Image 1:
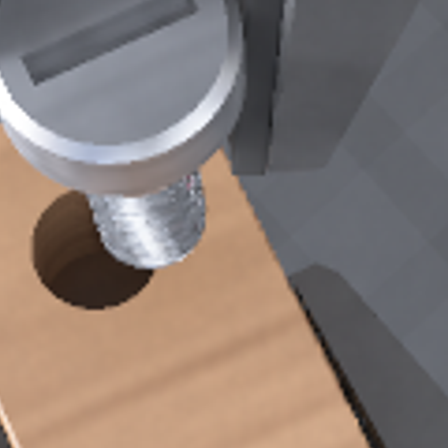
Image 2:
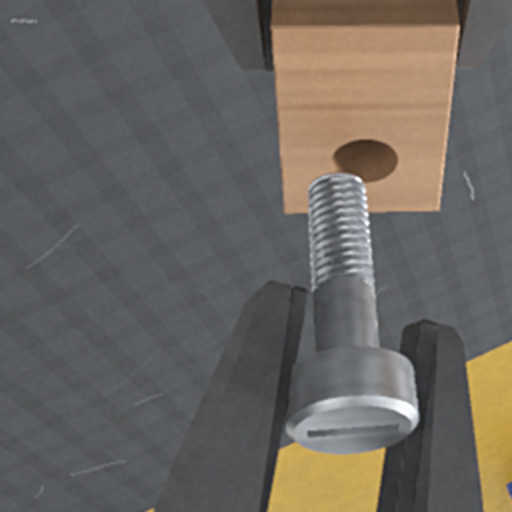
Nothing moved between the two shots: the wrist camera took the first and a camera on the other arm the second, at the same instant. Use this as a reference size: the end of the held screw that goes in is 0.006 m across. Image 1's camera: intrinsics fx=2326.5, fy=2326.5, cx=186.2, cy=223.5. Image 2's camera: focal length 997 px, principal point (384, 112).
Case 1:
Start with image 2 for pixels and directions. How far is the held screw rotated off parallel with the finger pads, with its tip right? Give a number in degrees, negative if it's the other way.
-6.3
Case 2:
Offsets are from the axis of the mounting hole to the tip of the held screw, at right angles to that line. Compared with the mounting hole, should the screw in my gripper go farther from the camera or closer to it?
It should go farther from the camera.
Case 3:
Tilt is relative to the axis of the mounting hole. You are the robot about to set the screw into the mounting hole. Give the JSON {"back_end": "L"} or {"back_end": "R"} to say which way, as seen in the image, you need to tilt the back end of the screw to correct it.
{"back_end": "L"}
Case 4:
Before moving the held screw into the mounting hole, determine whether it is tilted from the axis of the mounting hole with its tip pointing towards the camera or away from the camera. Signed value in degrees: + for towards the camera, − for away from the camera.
3.7
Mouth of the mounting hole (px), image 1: (95, 247)
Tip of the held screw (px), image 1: (152, 218)
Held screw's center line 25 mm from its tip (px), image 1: (111, 38)
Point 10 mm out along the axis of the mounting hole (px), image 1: (89, 195)
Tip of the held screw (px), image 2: (336, 188)
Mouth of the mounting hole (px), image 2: (364, 161)
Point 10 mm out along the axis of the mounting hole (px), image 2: (367, 238)
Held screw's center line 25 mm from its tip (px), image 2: (352, 424)
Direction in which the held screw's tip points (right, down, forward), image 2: [-0.09, -0.76, 0.64]
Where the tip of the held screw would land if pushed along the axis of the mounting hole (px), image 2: (335, 156)
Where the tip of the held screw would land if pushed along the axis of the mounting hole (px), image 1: (152, 239)
